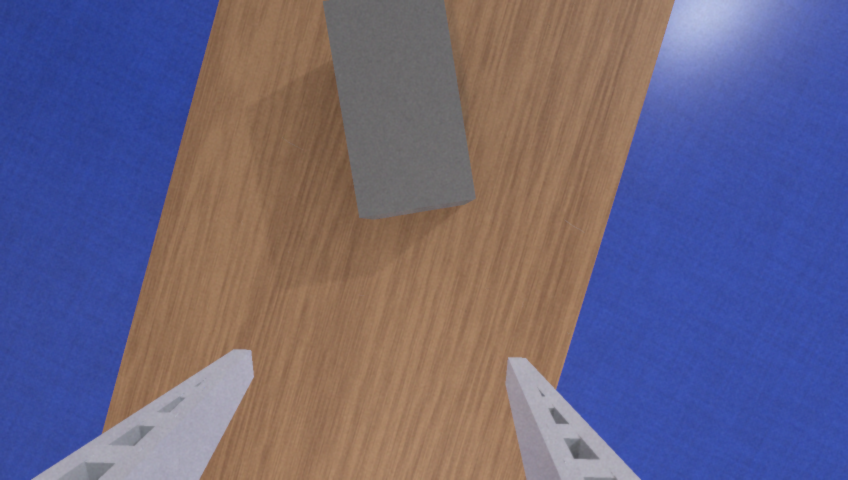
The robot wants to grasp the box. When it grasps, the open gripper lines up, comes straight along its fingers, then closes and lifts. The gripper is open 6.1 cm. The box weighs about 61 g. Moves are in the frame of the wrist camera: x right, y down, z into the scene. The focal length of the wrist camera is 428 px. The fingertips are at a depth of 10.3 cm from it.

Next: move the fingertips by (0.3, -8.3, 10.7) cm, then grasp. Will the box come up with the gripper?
Yes.

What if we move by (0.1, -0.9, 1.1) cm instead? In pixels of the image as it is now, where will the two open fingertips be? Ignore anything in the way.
(273, 318) and (502, 325)

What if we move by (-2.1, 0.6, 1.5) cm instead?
(198, 369) and (419, 376)
